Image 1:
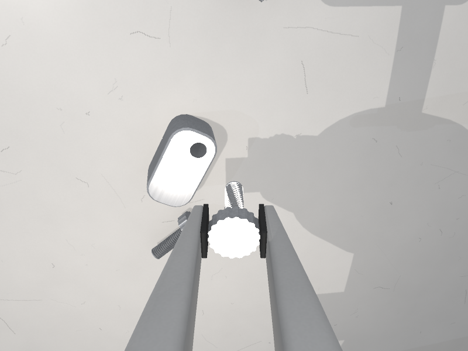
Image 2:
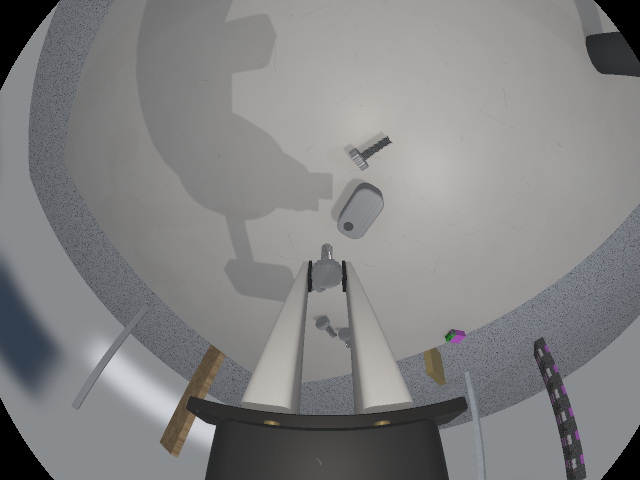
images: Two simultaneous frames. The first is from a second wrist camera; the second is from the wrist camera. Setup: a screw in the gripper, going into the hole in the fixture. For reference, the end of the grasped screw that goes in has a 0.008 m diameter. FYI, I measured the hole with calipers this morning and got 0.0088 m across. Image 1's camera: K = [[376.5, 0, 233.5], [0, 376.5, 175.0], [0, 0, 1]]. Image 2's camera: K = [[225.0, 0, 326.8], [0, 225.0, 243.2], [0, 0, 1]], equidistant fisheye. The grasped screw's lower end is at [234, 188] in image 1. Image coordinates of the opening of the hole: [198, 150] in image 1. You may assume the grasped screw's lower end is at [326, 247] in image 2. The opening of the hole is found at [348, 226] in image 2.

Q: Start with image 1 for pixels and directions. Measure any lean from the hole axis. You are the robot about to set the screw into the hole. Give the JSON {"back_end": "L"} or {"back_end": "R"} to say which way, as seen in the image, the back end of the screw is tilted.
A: {"back_end": "L"}

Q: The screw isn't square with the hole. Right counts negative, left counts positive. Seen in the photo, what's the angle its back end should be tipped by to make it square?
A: -9°

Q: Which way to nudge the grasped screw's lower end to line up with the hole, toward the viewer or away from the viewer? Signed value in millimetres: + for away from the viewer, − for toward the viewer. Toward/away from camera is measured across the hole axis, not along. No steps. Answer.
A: -3

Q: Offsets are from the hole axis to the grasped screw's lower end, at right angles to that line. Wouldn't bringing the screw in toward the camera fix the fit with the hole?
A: Yes
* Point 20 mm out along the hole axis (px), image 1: [201, 168]
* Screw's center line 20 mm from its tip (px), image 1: [234, 216]
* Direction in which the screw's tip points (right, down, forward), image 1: [0.00, -0.51, 0.86]
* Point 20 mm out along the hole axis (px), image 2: [346, 237]
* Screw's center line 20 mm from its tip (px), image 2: [326, 264]
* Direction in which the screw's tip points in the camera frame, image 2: [0.00, -0.51, 0.86]
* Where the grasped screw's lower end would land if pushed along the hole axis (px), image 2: [333, 224]
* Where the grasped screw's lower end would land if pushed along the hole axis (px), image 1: [222, 150]
